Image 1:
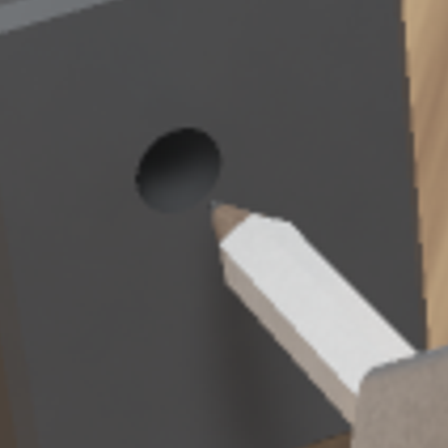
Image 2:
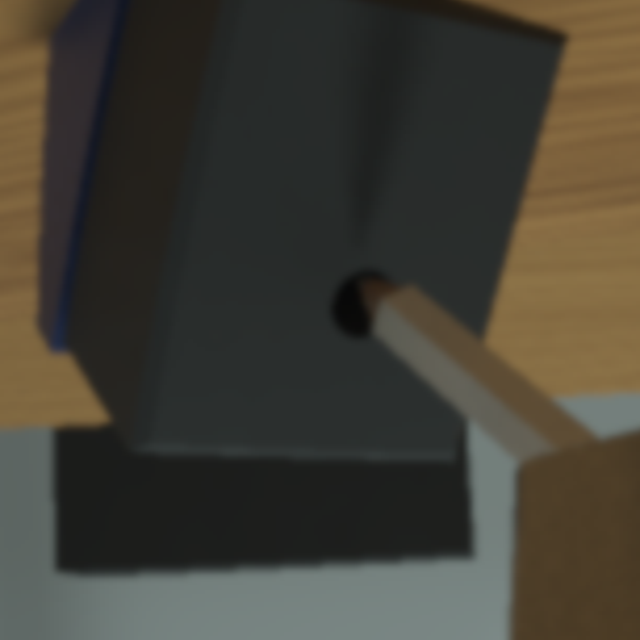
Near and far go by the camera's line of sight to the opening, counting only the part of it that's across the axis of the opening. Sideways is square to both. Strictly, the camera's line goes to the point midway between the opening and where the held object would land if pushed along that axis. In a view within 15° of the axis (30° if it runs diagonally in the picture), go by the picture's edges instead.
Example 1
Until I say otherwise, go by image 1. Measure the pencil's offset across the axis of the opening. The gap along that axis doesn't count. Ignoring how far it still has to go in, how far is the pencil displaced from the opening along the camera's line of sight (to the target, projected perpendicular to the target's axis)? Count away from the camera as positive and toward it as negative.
+4 mm
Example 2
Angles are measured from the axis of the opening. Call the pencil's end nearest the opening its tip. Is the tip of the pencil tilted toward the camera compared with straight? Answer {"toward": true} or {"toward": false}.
{"toward": false}
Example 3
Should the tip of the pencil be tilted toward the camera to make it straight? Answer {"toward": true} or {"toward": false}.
{"toward": true}
